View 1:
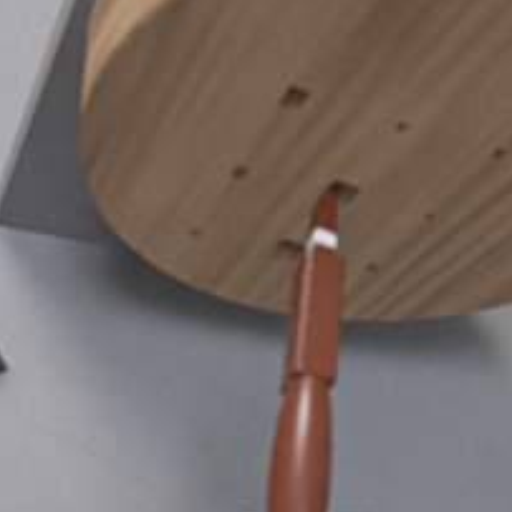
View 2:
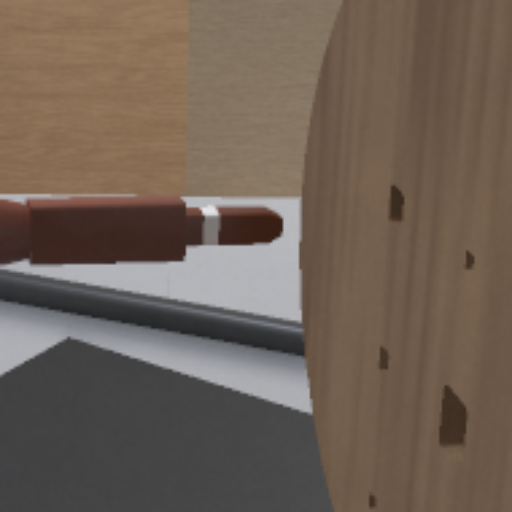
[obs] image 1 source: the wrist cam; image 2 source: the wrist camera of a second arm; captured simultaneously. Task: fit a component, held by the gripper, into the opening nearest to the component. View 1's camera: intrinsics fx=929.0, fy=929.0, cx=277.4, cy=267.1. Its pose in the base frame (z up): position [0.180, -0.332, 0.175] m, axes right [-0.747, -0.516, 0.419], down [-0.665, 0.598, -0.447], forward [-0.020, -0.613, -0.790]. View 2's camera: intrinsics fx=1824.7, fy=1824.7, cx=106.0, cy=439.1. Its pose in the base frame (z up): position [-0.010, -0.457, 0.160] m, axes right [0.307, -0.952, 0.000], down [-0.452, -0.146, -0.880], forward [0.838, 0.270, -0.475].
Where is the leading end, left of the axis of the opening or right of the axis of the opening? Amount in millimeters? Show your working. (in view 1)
Leading end at [326, 196], opening at [294, 98]
Gap along the axis ≈ 16.3 mm
Pushed straight in, it lands at [319, 100]
Its miss has a component of 25.4 px right
Scale that way ≈ 7.05 px/mm
Offset = 25.4 / 7.05 = 3.6 mm
So: 3.6 mm right

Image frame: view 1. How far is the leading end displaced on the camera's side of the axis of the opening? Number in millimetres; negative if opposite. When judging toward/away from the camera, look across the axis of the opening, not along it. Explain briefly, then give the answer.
View 1: leading end at [326, 196], opening at [294, 98]
View 2: leading end at [280, 226], opening at [396, 206]
Let g be the gap along the axis, d the offset away from view 1's camera, and s the offset to the right in view 1
s ≈ 3.6 mm
In view 1 it looks 13.2 mm out along the axis: 0.78 g + 0.63 d - 0.01 s = 13.2
In view 2 it looks 0.5 mm across the axis (down is positive): 1.0 d - 0.09 s = 0.5
Solving: g = 16.3 mm, d = 0.8 mm
So: -0.8

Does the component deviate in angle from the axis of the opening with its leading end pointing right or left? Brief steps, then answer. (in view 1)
Leading end at [326, 196]
30 mm back along its center line: [306, 397]
If it were straight, that would be at [340, 409]
The difference has a component of 32.5 px left
At about 8.56 px/mm, that's 32.5 / 8.56 = 3.8 mm
Its back end leans asin(3.8 / 30) = 7° that way, so its leading end points right
So: right

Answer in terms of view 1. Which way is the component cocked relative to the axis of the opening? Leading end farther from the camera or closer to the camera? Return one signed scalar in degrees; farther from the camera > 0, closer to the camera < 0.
7

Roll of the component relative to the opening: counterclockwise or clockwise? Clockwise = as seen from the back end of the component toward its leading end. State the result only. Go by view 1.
counterclockwise

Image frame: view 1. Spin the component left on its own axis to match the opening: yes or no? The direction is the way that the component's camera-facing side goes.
no
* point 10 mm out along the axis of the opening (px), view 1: [297, 156]
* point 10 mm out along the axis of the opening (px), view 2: [318, 216]
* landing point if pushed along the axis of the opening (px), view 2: [411, 209]
